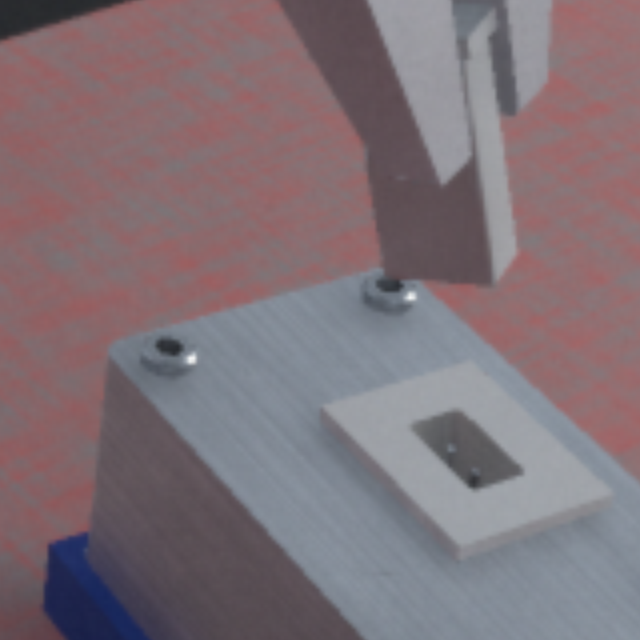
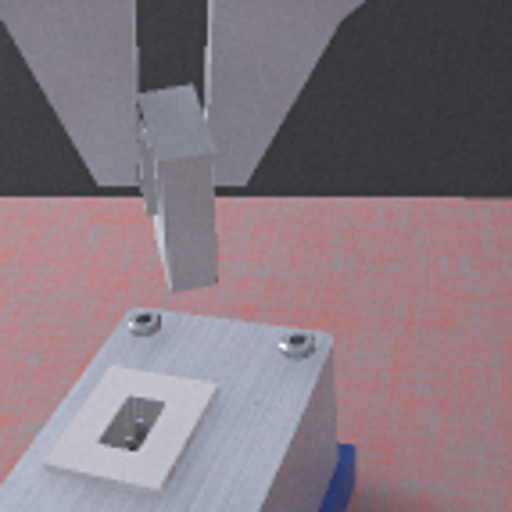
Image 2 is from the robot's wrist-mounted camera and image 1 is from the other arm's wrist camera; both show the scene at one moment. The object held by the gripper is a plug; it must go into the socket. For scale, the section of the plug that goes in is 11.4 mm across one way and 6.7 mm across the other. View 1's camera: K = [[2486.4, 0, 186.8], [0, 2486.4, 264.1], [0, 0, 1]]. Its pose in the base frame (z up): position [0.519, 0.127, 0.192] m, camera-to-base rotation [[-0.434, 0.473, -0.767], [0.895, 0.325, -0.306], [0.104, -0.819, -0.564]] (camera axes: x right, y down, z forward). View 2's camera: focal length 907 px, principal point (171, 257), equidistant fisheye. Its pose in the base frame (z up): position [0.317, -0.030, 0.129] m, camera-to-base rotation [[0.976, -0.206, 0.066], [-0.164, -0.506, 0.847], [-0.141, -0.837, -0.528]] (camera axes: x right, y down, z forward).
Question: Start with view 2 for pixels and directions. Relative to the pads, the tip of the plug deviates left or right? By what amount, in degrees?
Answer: right, 4 deg
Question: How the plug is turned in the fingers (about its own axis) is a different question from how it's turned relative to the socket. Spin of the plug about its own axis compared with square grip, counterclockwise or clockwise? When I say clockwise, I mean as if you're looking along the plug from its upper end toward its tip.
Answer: counterclockwise
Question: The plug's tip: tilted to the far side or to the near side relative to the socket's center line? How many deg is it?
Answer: far side, 17 deg
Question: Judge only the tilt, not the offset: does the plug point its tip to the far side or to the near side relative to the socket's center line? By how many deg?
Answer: far side, 17 deg
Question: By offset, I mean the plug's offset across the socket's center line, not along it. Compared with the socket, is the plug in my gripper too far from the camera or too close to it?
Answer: It's too close to the camera.
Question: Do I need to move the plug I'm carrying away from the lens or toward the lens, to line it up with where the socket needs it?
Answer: I need to move it away from the lens.
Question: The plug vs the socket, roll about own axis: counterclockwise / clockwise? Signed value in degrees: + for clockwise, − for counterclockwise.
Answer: -33
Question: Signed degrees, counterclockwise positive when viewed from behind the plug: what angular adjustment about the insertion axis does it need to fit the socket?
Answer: -33
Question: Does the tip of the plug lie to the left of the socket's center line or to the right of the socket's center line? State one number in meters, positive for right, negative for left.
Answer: +0.012
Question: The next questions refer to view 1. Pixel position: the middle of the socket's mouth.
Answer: (465, 448)
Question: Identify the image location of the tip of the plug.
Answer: (450, 266)
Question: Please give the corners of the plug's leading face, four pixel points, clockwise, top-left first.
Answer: (408, 245), (519, 252), (495, 288), (382, 279)
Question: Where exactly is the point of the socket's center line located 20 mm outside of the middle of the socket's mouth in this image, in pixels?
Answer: (499, 293)
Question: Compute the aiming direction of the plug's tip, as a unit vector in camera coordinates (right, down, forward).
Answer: [0.18, 0.87, 0.46]
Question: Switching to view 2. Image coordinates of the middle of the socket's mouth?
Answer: (132, 422)
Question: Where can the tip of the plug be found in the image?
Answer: (186, 259)
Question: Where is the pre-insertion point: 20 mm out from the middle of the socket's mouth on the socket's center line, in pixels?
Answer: (110, 323)
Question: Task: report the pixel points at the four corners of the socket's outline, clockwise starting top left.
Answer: (128, 395), (167, 402), (137, 452), (96, 443)
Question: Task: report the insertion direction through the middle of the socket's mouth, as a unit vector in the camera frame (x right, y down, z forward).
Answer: [0.14, 0.84, 0.53]
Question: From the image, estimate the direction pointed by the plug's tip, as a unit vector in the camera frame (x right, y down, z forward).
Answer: [0.06, 0.65, 0.76]
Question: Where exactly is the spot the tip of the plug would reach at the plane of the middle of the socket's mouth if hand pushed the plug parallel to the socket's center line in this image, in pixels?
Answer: (210, 415)
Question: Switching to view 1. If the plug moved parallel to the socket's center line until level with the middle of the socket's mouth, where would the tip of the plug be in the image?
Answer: (402, 505)
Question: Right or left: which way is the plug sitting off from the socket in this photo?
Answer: left
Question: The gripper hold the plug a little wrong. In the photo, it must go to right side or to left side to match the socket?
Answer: Right side
